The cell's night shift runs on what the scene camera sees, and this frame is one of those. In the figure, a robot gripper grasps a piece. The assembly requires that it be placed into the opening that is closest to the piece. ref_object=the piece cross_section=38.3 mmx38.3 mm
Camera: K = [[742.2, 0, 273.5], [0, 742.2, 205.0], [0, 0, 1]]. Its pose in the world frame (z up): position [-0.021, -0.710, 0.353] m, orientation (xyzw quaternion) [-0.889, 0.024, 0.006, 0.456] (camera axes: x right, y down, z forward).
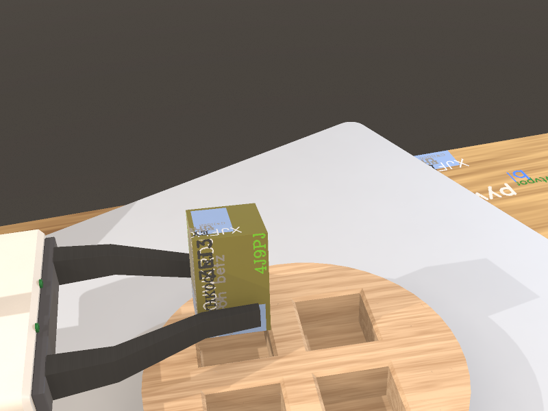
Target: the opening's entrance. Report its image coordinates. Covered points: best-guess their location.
[233, 333]
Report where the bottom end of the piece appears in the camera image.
[230, 315]
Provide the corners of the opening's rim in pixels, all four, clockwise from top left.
[195, 313], [262, 304], [273, 353], [201, 364]
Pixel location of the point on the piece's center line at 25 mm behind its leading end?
[228, 276]
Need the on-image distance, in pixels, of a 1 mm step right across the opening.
1.8
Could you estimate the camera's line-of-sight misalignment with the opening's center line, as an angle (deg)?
45
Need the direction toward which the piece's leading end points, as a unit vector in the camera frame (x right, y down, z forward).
[0.03, 0.91, 0.40]
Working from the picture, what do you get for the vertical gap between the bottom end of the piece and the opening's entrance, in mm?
12.3
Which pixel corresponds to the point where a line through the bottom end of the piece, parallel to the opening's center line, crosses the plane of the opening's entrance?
[232, 331]
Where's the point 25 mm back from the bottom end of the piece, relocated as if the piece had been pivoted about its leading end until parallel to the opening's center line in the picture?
[227, 281]
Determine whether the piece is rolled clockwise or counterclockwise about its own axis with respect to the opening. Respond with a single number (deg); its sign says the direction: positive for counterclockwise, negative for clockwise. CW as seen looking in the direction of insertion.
2
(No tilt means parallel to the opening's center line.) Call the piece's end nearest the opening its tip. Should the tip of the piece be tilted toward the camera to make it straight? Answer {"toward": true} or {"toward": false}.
{"toward": false}
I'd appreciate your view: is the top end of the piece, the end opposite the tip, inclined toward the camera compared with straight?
No
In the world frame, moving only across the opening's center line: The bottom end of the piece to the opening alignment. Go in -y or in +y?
-y
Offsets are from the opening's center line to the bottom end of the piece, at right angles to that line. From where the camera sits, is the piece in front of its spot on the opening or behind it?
behind
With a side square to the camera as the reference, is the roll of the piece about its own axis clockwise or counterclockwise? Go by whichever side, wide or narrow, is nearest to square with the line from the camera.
counterclockwise
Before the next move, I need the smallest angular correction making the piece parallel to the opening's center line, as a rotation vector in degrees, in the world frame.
[12, -1, 0]
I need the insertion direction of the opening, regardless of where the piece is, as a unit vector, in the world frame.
[0.00, 0.00, -1.00]
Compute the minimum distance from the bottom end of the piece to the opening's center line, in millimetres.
1.5
